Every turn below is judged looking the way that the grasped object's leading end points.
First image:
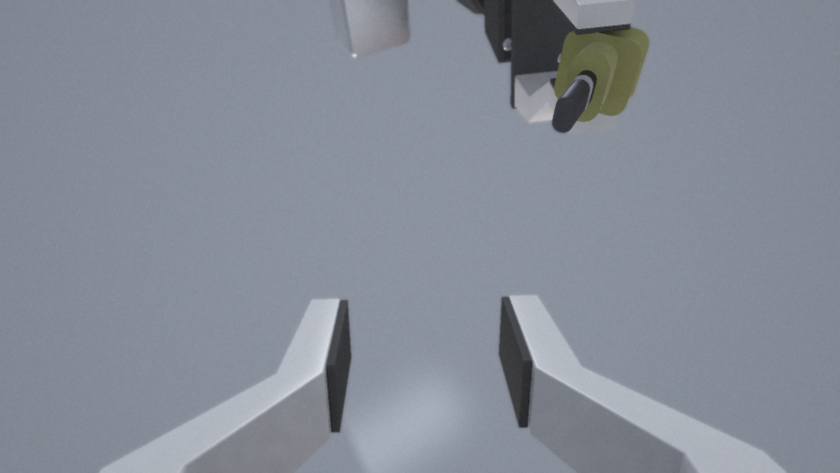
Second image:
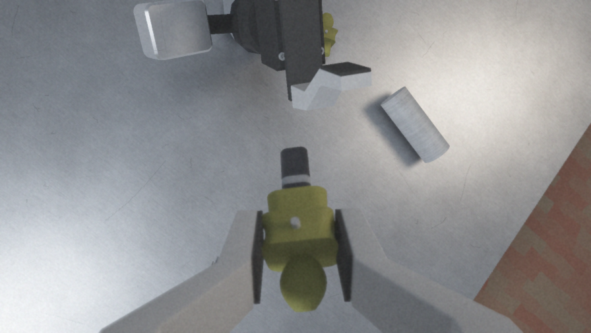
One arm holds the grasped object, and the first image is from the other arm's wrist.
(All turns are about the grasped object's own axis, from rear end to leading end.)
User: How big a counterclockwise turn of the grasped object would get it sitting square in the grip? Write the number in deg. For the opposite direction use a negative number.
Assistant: -8

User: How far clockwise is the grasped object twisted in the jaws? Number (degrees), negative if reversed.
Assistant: -8
